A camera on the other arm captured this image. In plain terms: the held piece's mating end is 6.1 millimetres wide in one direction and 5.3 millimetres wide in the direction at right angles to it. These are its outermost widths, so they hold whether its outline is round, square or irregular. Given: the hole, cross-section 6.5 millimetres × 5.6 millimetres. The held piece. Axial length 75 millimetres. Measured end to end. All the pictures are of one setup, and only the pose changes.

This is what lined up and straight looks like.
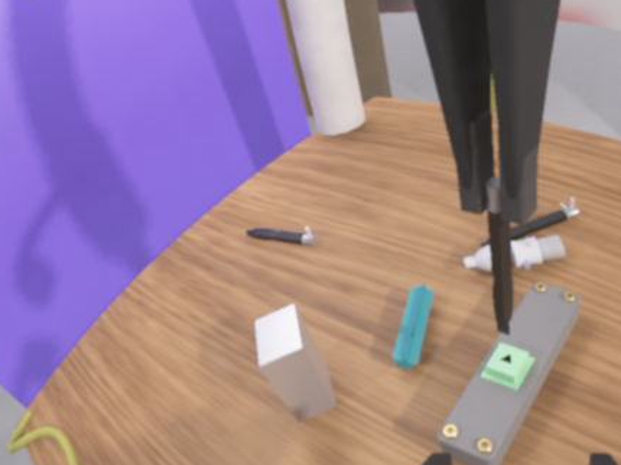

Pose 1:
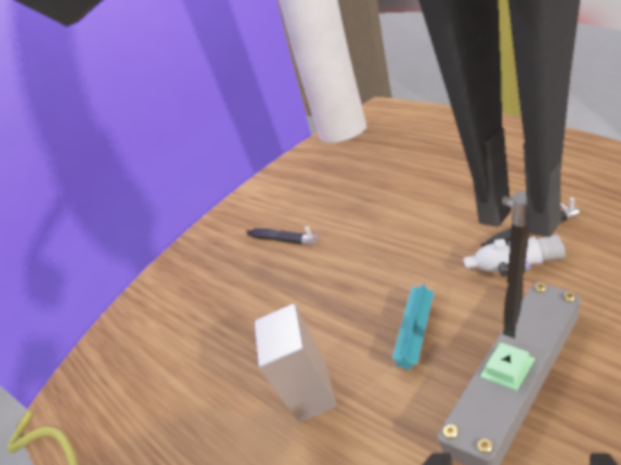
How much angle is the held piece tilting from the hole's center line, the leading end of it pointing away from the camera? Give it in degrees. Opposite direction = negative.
2
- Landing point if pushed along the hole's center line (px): [511, 352]

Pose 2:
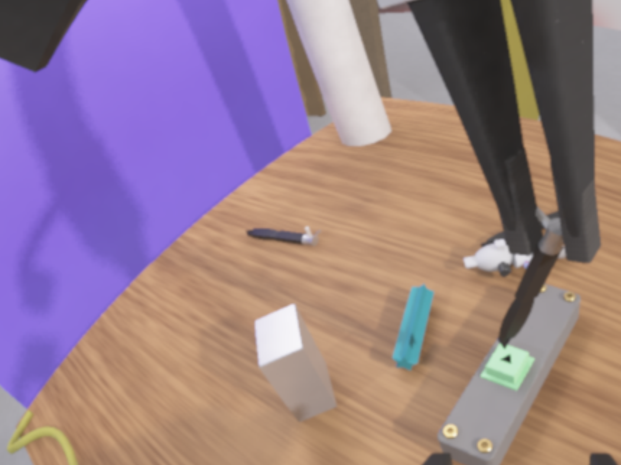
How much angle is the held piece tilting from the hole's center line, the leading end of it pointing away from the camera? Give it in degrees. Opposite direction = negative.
10
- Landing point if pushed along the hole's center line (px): [505, 365]

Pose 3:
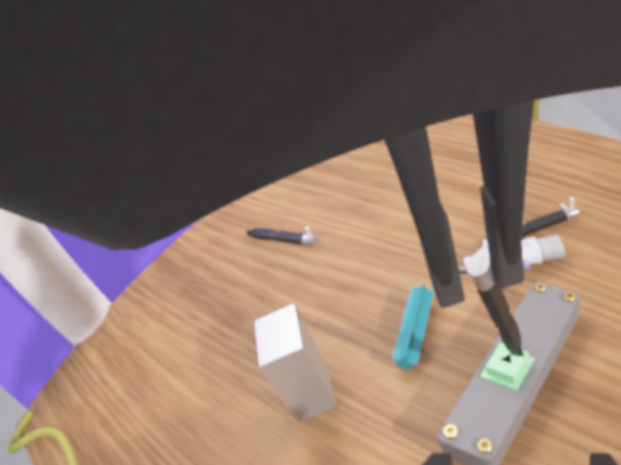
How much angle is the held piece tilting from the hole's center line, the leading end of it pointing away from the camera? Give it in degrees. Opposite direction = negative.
16
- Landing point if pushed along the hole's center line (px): [519, 364]

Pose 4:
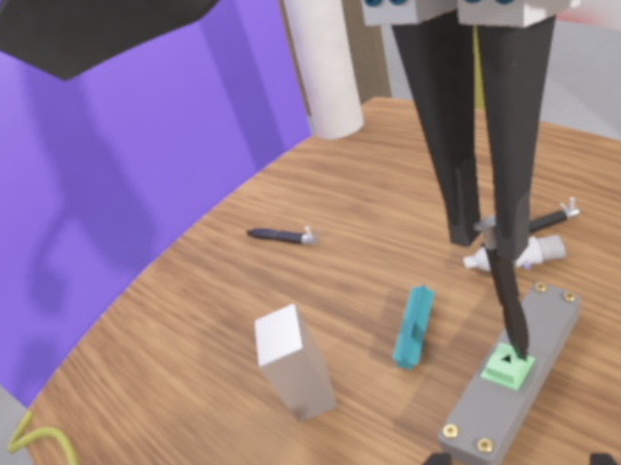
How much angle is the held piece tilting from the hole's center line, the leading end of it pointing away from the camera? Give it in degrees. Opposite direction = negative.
-5
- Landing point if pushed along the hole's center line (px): [524, 360]
